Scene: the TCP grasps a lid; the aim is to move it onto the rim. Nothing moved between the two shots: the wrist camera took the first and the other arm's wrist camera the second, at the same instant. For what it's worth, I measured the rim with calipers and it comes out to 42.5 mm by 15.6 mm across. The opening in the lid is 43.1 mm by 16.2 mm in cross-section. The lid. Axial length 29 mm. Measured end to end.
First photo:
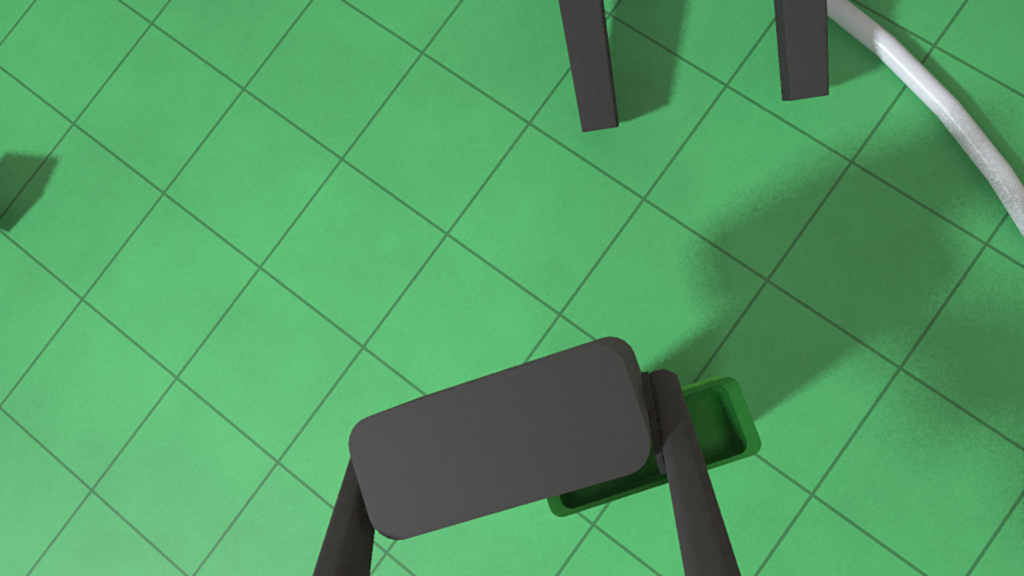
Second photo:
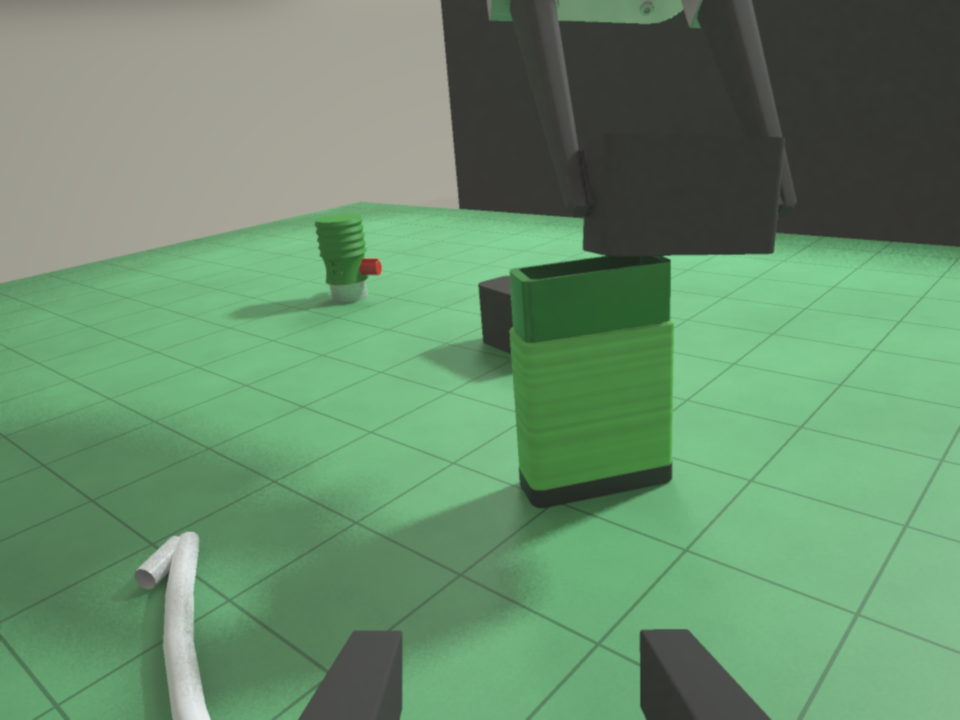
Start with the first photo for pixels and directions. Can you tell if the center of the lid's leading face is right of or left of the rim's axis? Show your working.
Leading end at [526, 418], rim at [644, 447]
Gap along the axis ≈ 3.7 mm
Pushed straight on, it lands at [528, 418]
Its miss has a component of 115.2 px left
Scale that way ≈ 5.12 px/mm
Offset = 115.2 / 5.12 = 22.5 mm
Final answer: Left

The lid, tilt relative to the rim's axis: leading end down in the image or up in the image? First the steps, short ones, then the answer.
Leading end at [526, 418]
20 mm back along its center line: [504, 435]
If it were straight, that would be at [513, 418]
The difference has a component of 17.5 px down in the image
At about 5.99 px/mm, that's 17.5 / 5.99 = 2.9 mm
Its back end leans asin(2.9 / 20) = 8° that way, so its leading end points up in the image
Final answer: Up

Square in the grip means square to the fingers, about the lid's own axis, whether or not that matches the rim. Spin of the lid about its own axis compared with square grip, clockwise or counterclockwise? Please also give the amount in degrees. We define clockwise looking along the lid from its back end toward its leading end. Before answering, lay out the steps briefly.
Across its leading end, its midline runs from [510, 367] to [543, 470]
Square in the fingers, that would run from [514, 366] to [538, 471]
So it's rolled about 5° counterclockwise
Final answer: 5 deg counterclockwise

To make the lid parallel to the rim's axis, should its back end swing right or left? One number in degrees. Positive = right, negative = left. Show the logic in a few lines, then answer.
Leading end at [526, 418]
20 mm back along its center line: [504, 435]
If it were straight, that would be at [513, 418]
The difference has a component of 8.5 px left
At about 5.84 px/mm, that's 8.5 / 5.84 = 1.5 mm
Its back end leans asin(1.5 / 20) = 4° that way, so its leading end points right
Final answer: 4

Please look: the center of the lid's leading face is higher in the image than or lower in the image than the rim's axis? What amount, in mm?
5.4 mm higher

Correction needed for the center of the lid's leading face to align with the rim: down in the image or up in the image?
Down

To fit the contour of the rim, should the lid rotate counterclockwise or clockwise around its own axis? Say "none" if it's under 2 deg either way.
none

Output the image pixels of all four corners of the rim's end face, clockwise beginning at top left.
[528, 442], [735, 373], [765, 451], [553, 520]

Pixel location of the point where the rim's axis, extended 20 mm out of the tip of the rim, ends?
[647, 450]

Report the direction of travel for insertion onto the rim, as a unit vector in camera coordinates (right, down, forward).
[0.13, 0.16, 0.98]

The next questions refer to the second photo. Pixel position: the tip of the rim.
[589, 265]

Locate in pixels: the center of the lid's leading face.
[677, 251]

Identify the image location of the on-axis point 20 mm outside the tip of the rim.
[587, 191]

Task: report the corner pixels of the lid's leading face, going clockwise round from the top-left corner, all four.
[577, 249], [737, 247], [781, 254], [606, 256]

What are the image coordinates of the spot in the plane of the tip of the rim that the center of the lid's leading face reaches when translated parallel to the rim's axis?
[676, 265]

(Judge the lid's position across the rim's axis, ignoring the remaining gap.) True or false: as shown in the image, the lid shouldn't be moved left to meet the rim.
False
